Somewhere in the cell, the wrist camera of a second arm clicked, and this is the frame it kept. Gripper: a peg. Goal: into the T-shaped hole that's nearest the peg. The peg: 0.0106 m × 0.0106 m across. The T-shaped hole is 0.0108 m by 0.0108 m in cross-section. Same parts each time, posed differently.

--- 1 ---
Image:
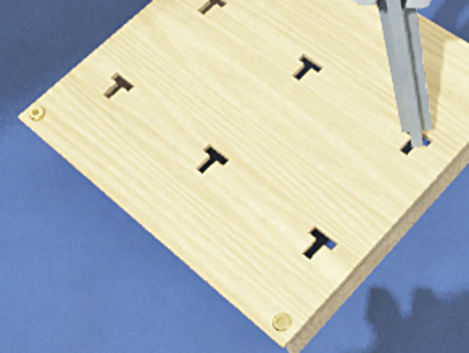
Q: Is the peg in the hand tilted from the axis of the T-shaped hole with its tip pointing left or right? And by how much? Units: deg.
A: right, 9.1 degrees
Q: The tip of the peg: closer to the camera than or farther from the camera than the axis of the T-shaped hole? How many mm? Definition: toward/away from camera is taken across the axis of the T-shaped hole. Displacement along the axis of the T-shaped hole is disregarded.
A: closer, 1 mm
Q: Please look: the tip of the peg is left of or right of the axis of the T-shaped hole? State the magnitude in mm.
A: right, 2 mm
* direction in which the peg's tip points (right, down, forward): [0.23, 0.53, 0.82]

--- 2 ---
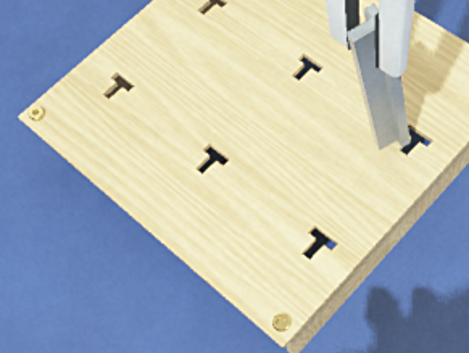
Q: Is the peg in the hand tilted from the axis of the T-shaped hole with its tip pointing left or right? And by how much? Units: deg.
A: right, 5.3 degrees
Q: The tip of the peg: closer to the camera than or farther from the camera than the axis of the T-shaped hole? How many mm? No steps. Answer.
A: 0 mm
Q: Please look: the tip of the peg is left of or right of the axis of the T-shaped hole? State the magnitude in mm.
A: left, 8 mm
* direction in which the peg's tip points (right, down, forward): [0.19, 0.31, 0.93]

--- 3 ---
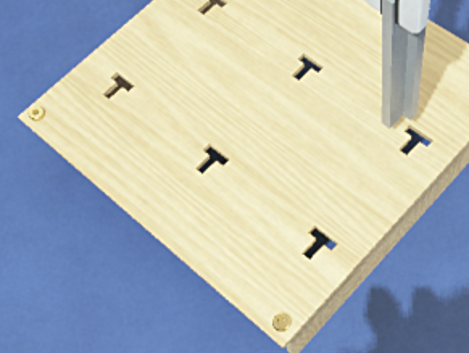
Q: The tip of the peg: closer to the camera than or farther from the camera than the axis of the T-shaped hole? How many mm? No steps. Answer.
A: farther, 5 mm
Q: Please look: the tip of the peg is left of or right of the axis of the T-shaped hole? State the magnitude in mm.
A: left, 6 mm
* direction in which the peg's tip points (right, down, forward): [0.09, 0.33, 0.94]

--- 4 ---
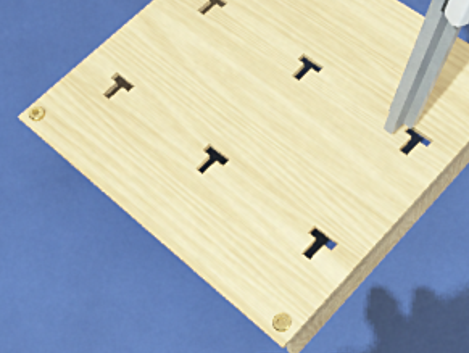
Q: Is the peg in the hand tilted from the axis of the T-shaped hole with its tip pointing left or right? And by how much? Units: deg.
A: left, 12.1 degrees
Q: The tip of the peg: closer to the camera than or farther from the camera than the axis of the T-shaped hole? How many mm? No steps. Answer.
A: farther, 5 mm
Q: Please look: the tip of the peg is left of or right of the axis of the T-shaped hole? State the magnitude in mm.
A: left, 6 mm
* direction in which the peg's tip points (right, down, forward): [-0.13, 0.44, 0.89]

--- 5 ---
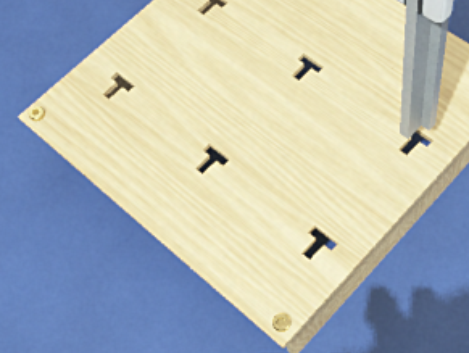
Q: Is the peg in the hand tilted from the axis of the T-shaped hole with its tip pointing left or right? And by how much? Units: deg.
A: right, 0.1 degrees
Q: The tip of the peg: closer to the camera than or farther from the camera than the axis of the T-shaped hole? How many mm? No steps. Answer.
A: 0 mm
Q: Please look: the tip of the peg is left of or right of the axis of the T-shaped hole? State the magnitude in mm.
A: 0 mm
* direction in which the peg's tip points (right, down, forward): [0.09, 0.42, 0.90]

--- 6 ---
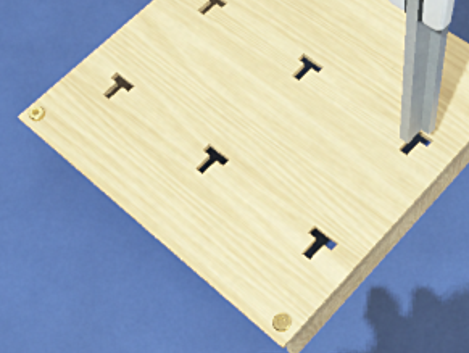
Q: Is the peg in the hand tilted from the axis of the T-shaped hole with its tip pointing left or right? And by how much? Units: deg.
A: 0.0 degrees
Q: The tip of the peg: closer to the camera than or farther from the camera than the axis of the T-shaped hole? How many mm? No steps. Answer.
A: 0 mm
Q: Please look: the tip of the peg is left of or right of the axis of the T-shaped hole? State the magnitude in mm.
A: 0 mm
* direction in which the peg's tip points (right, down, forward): [0.09, 0.42, 0.90]

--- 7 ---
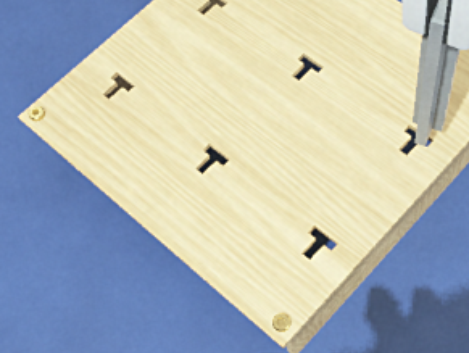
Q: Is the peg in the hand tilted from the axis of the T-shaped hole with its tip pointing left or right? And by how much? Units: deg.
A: left, 0.9 degrees
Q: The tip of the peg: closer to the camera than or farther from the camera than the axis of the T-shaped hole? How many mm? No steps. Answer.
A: closer, 1 mm
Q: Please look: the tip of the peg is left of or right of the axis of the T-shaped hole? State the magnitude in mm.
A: right, 4 mm
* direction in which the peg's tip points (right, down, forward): [0.09, 0.33, 0.94]

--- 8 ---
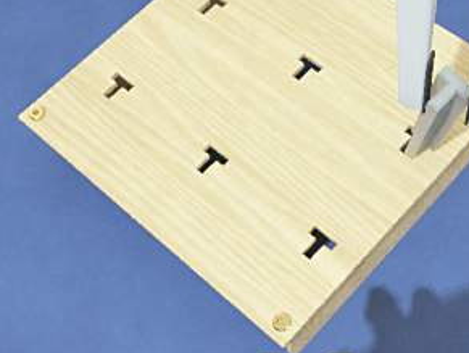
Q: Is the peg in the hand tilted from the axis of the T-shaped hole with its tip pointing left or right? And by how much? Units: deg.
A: left, 4.6 degrees
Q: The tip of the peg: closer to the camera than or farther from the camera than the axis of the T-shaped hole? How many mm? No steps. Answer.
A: closer, 2 mm
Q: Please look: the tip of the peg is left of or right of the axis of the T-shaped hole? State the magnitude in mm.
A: right, 2 mm
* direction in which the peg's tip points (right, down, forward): [0.05, 0.08, 1.00]
